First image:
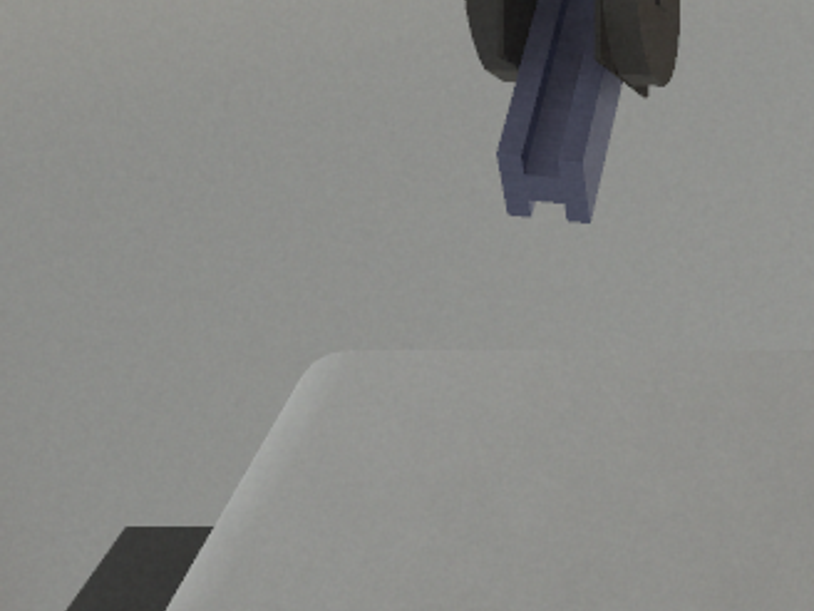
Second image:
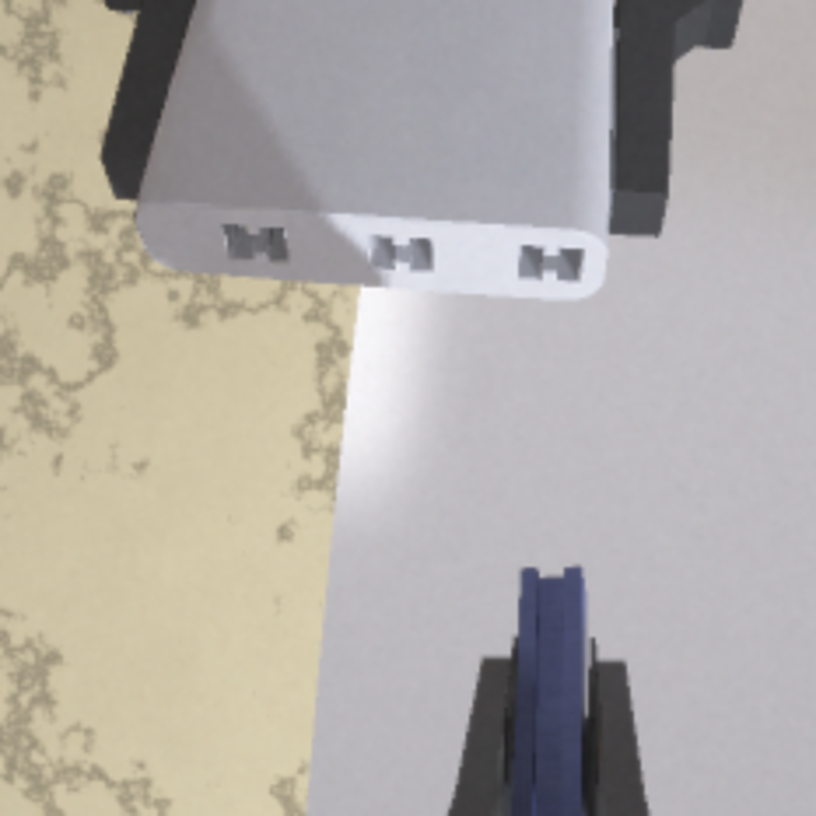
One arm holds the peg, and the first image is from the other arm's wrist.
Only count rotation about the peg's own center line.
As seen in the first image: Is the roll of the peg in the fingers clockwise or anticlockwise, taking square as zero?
Clockwise
